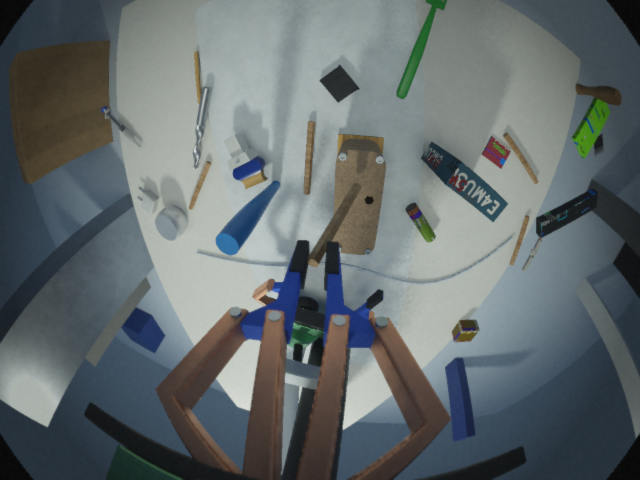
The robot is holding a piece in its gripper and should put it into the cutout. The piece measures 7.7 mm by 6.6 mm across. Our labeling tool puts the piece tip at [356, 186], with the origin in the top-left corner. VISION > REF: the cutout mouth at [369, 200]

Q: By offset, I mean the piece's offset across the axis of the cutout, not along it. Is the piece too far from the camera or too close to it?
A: Too close to the camera, by 14.9 mm.
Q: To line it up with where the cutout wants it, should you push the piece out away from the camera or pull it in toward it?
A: Push out
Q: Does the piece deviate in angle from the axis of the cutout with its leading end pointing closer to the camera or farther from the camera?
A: closer
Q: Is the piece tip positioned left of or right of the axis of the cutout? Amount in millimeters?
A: left, 9.2 mm
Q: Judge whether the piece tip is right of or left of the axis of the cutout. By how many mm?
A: left, 9.2 mm
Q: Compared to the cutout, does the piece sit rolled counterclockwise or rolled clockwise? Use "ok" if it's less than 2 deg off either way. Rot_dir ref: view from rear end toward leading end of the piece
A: counterclockwise
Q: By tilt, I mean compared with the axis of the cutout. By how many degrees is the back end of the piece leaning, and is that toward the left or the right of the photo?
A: 17°, toward the left.
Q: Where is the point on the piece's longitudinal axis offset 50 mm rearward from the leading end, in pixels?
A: [332, 228]
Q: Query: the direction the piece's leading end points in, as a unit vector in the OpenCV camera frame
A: [0.40, -0.66, 0.63]
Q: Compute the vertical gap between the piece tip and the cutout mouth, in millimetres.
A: 7.4 mm
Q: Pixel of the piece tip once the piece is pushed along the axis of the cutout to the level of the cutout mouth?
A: [356, 183]
